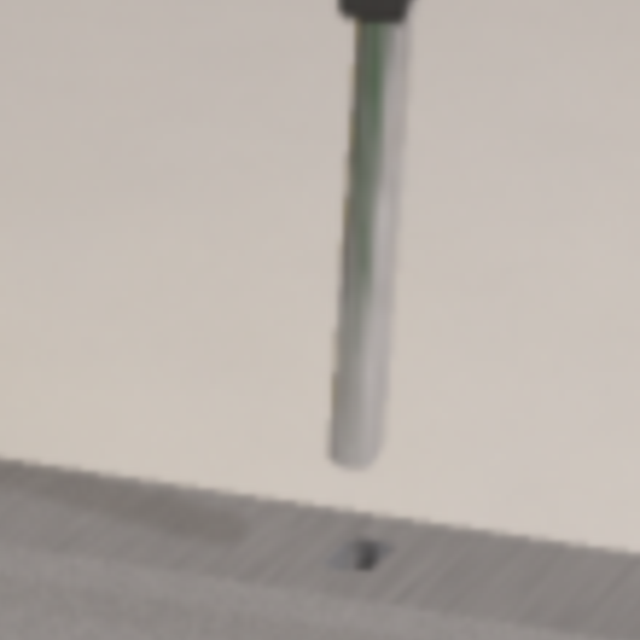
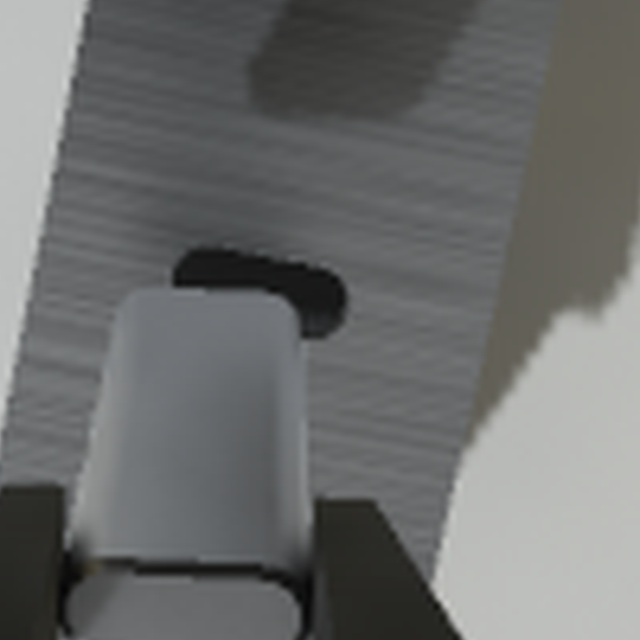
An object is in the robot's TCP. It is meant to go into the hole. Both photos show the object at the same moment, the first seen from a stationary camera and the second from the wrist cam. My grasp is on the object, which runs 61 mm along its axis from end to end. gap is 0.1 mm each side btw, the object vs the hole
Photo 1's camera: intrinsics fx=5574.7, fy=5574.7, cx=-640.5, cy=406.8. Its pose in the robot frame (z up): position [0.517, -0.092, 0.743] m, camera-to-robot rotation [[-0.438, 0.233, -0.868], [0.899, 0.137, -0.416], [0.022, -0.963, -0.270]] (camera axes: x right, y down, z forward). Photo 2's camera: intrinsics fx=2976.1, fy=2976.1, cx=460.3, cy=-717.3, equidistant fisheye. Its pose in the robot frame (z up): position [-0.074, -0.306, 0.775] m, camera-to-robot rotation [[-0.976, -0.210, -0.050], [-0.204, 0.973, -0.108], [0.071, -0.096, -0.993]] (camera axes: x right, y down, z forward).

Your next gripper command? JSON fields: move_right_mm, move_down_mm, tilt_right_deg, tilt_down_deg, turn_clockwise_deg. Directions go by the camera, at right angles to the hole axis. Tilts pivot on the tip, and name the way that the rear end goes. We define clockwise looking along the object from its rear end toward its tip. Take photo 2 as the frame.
{"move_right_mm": 3.7, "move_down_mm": 0.9, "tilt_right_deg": 1, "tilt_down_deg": 0, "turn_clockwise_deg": 9}
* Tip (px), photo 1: (356, 454)
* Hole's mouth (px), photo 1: (358, 555)
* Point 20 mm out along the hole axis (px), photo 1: (371, 387)
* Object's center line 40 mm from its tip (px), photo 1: (379, 111)
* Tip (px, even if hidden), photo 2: (208, 325)
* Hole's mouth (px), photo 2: (260, 293)
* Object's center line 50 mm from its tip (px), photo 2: (189, 548)
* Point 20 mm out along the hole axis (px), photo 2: (262, 363)
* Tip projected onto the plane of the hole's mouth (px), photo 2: (210, 282)
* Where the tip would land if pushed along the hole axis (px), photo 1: (348, 563)
